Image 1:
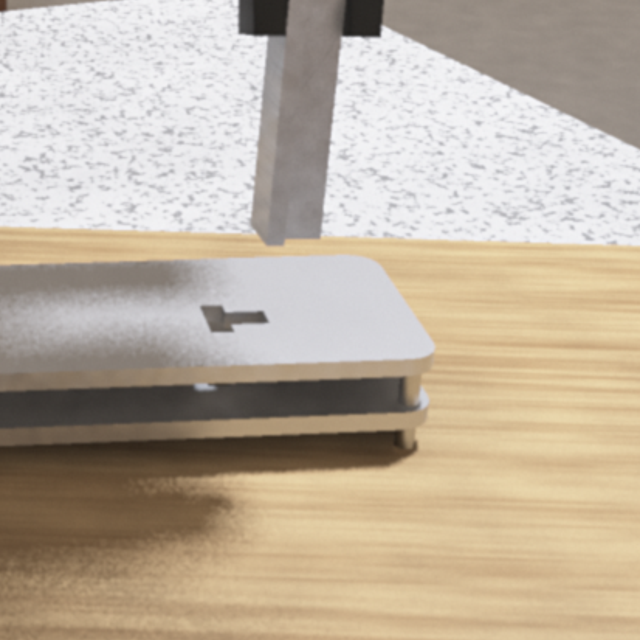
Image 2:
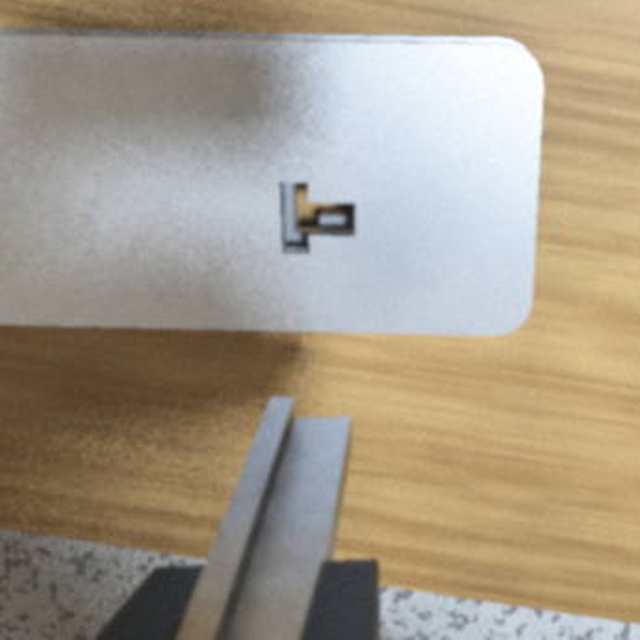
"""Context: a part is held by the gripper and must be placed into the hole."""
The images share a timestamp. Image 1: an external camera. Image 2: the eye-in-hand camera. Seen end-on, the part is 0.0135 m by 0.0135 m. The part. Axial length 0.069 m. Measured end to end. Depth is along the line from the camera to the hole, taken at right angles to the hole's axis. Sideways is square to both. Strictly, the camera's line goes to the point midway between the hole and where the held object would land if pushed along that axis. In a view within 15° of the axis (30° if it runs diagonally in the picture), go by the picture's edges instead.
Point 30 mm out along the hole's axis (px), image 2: [290, 270]
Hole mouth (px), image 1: [235, 318]
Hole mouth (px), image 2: [318, 219]
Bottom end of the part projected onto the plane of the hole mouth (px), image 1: [277, 371]
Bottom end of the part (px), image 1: [287, 235]
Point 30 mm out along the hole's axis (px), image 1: [243, 202]
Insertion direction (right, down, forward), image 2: [0.02, -0.26, 0.96]
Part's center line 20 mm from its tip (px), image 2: [296, 494]
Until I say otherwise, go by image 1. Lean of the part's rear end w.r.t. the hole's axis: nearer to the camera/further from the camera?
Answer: Further
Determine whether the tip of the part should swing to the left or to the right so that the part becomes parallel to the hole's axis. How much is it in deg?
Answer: 1° right
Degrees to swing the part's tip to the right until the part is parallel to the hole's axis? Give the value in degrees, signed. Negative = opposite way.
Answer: 1
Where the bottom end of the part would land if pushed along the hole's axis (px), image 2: [338, 348]
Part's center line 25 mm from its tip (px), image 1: [298, 126]
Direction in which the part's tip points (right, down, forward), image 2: [-0.02, -0.21, 0.98]
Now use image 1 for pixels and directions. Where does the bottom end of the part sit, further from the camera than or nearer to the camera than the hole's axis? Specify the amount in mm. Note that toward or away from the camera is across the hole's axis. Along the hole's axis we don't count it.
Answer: 27 mm nearer
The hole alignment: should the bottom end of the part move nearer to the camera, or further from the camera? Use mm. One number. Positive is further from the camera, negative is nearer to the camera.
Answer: 27
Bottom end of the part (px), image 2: [312, 432]
